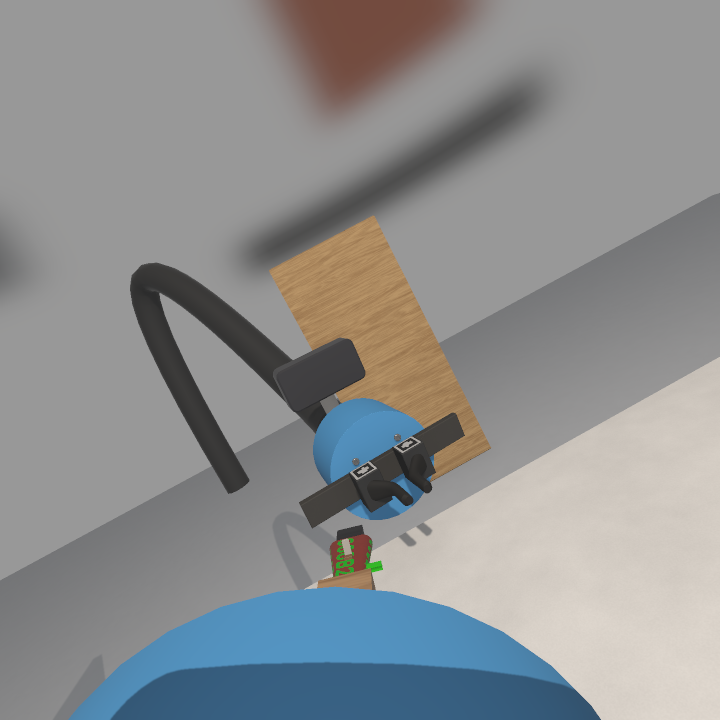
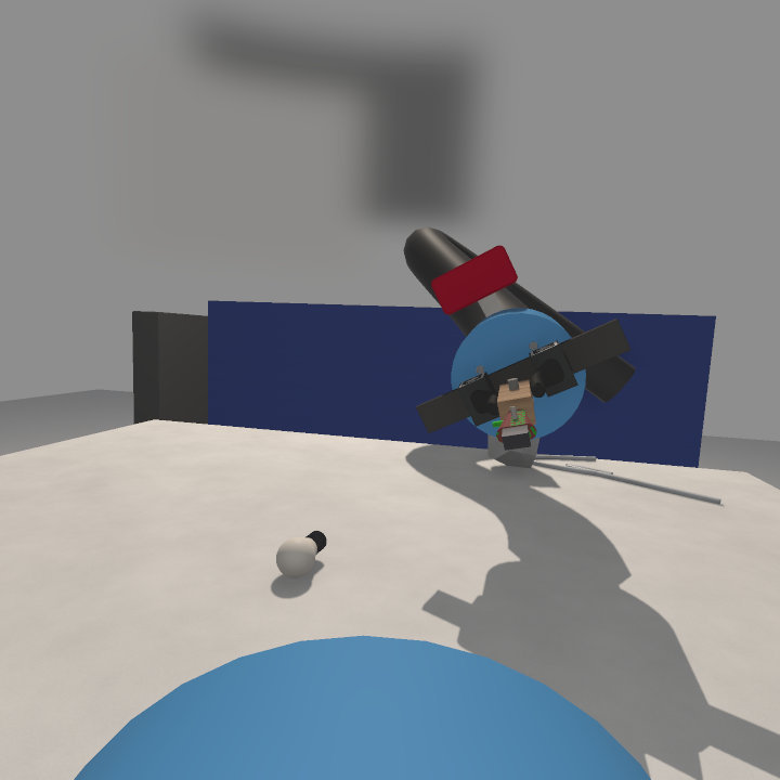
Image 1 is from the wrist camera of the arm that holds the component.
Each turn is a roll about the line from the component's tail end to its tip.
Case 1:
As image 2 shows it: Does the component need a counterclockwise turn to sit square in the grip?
yes

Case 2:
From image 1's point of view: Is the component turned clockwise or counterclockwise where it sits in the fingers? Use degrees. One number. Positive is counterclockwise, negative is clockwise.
13.3

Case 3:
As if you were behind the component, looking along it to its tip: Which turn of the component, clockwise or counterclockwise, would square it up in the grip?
clockwise
